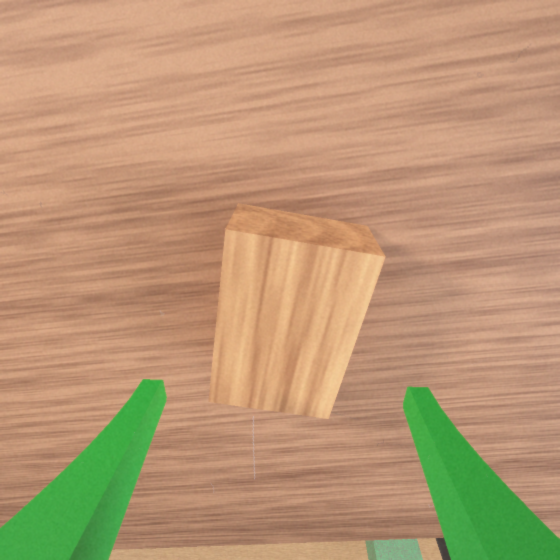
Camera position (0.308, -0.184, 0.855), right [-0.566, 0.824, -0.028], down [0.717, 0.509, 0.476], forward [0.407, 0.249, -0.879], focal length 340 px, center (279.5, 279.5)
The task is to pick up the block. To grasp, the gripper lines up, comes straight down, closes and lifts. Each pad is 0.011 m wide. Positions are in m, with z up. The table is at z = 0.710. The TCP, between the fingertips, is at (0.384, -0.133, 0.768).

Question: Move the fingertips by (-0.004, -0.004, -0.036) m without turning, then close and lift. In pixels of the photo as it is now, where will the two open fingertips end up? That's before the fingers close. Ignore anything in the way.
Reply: (188, 317) and (381, 322)

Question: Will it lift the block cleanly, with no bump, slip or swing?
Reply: Yes

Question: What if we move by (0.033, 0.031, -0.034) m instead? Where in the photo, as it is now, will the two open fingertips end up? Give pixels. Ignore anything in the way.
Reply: (215, 402) and (384, 407)

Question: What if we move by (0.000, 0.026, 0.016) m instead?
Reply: (221, 457) and (477, 466)
